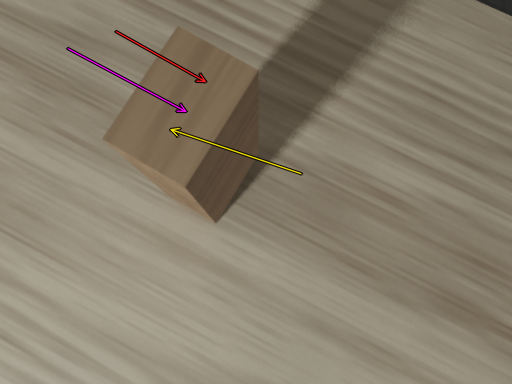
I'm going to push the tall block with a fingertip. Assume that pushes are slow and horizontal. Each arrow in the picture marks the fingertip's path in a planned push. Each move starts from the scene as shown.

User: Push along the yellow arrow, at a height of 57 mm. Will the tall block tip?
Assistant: Yes

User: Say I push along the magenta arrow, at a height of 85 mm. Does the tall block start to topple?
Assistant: Yes
